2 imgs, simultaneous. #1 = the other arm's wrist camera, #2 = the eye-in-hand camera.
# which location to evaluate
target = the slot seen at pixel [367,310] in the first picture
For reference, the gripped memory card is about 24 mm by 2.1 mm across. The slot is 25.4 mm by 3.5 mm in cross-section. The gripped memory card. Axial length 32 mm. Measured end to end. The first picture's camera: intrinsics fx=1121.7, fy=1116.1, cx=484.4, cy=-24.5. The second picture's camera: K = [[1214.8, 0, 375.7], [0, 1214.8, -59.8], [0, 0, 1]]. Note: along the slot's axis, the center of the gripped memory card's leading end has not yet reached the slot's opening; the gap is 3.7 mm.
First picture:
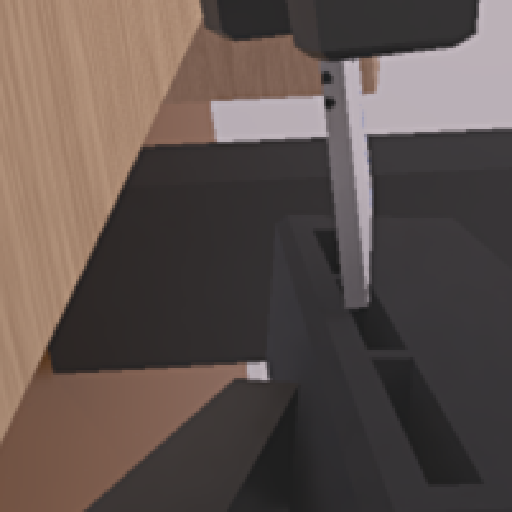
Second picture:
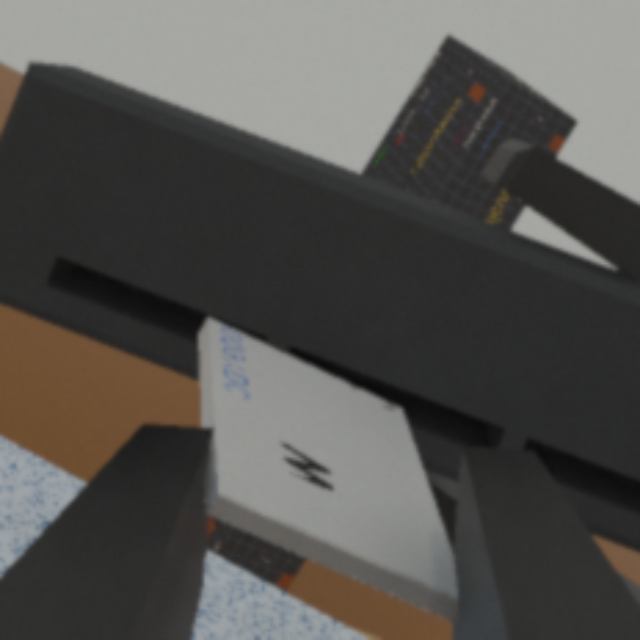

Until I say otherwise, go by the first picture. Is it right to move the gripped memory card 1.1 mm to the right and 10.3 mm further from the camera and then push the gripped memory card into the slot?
Not yet. That move goes the wrong way. Tilt the gripped memory card's tail end 8 degrees to the right and 16 degrees further from the camera, pivoting on its leading end. Roll it 9 degrees anticlockwise, as seen from its tail end. Shift the gripped memory card 1.1 mm to the right and 10.3 mm nearer to the camera. Then guide it straight in.
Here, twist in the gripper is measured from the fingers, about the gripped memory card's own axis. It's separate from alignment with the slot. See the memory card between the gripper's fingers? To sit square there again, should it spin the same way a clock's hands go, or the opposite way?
It should spin the opposite way to a clock's hands, by 26°.
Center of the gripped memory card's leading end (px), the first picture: [360, 248]
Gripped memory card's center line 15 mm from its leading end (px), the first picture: [346, 115]
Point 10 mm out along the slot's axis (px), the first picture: [374, 205]
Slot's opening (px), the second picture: [391, 402]
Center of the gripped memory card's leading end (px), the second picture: [302, 371]
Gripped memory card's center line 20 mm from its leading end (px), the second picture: [323, 477]
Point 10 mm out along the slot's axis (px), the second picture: [391, 426]
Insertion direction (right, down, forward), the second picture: [0.02, 0.13, 0.99]
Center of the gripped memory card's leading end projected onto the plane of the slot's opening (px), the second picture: [304, 364]
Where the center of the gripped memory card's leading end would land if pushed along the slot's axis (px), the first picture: [357, 284]
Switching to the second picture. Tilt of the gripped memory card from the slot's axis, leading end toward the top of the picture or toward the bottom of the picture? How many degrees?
15 degrees up
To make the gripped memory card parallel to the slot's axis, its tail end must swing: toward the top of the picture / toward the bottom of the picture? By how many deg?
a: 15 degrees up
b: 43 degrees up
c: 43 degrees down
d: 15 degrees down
a
